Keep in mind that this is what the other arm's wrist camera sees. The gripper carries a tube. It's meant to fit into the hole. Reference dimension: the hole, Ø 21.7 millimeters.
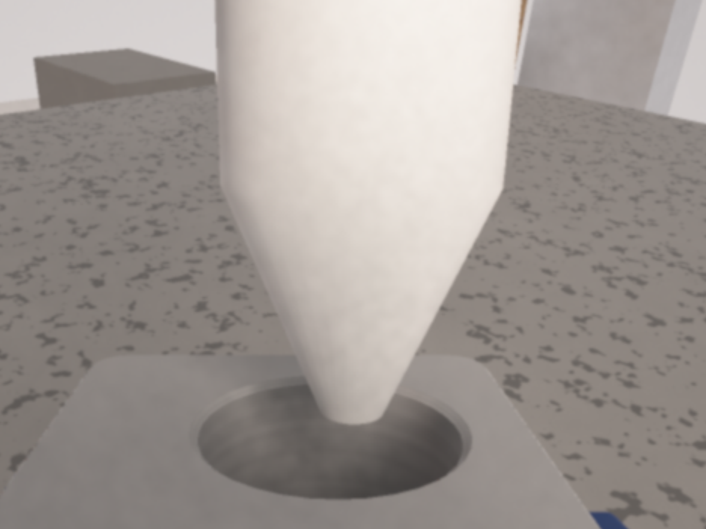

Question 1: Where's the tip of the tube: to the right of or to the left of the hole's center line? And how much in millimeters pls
Right, 2 mm

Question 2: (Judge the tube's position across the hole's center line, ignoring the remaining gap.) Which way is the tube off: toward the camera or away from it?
Away from the camera, 1 mm.

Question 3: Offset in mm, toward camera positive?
-1 mm

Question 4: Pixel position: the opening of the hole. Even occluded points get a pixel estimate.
(329, 426)

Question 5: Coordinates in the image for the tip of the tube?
(351, 410)

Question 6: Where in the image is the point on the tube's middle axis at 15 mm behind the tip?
(357, 231)

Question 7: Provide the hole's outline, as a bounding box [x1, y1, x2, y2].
[197, 378, 463, 494]

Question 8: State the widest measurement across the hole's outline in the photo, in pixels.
266 px

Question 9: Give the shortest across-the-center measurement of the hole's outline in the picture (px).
116 px

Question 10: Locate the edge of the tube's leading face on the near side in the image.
(351, 424)

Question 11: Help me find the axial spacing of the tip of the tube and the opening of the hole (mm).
1 mm

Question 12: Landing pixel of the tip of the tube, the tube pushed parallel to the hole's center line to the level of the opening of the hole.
(351, 421)

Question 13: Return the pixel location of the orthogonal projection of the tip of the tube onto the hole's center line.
(329, 415)
